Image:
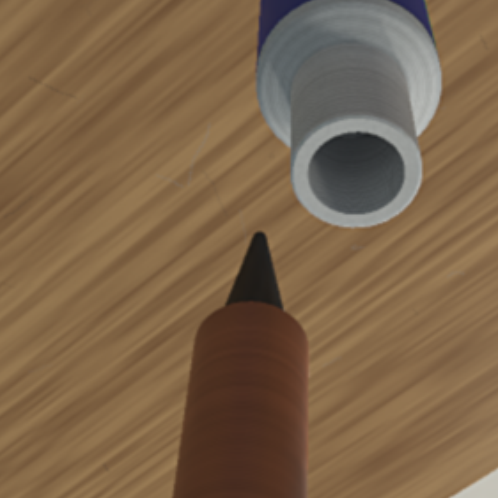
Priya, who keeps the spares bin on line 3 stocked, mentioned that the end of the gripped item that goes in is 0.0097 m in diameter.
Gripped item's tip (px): [259, 237]
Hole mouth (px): [356, 173]
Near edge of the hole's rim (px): [356, 131]
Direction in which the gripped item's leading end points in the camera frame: [0.03, -0.47, 0.88]
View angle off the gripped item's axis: 34 degrees
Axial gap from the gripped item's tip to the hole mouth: 11 mm
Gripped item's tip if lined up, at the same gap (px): [360, 216]
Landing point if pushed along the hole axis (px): [261, 194]

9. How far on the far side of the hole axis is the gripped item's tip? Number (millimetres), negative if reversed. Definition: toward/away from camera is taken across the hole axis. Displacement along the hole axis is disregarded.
3

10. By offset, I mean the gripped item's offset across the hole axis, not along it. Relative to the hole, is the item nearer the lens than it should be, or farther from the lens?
Farther

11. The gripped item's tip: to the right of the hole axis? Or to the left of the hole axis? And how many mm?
Left, 14 mm

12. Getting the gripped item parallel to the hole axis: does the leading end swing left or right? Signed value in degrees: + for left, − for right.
1
